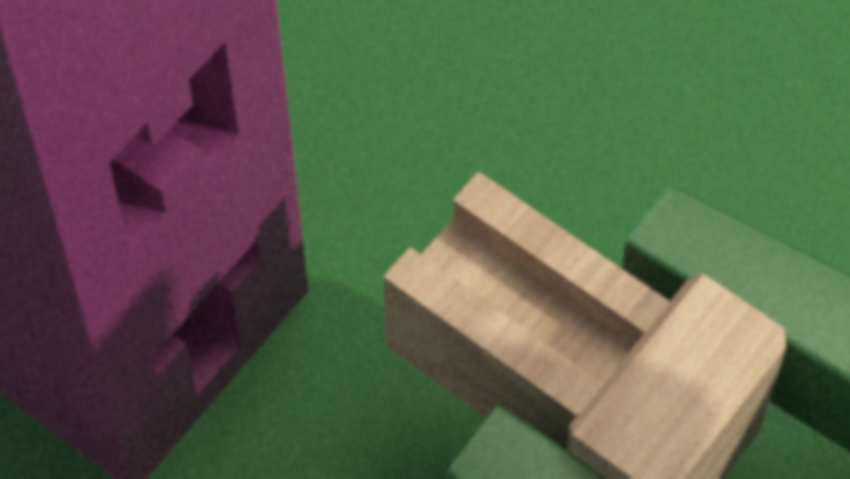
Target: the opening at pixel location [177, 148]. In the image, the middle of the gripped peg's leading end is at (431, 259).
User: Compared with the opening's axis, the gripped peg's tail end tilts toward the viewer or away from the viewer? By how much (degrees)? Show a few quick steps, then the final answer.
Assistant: Tip at (431, 259)
30 mm back along its center line: (667, 426)
If it were straight, that would be at (673, 416)
The difference has a component of 0.0 px away from the viewer
At about 1.72 px/mm, that's 0.0 / 1.72 = 0.0 mm
Its tail end leans asin(0.0 / 30) = 0° that way
Answer: 0°

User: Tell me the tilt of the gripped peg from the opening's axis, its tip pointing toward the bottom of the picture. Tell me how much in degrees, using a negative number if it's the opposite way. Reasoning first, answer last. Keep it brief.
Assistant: Tip at (431, 259)
30 mm back along its center line: (667, 426)
If it were straight, that would be at (673, 416)
The difference has a component of 11.3 px toward the bottom of the picture
At about 10.08 px/mm, that's 11.3 / 10.08 = 1.1 mm
Its tail end leans asin(1.1 / 30) = 2° that way, so its tip points toward the top of the picture
Answer: -2

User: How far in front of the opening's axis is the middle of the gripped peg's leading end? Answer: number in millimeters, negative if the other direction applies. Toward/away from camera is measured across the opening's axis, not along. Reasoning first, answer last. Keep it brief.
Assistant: Tip at (431, 259), opening at (177, 148)
Gap along the axis ≈ 19.7 mm
Pushed straight in, it lands at (284, 164)
Its miss has a component of 98.7 px away from the viewer
Scale that way ≈ 3.78 px/mm
Offset = 98.7 / 3.78 = 26.1 mm
Answer: -26.1

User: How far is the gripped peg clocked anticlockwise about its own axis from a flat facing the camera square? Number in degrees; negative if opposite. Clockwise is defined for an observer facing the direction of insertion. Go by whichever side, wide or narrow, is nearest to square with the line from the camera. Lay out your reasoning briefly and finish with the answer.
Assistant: Across its tip, its midline runs from (384, 312) to (477, 209)
Square to the camera, that would run from (388, 321) to (474, 198)
So it's rolled about 23° clockwise
Answer: -23

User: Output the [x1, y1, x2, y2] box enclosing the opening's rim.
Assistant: [111, 47, 237, 246]

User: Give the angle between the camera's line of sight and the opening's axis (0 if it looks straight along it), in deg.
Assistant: 66

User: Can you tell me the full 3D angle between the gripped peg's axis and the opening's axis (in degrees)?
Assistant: 2
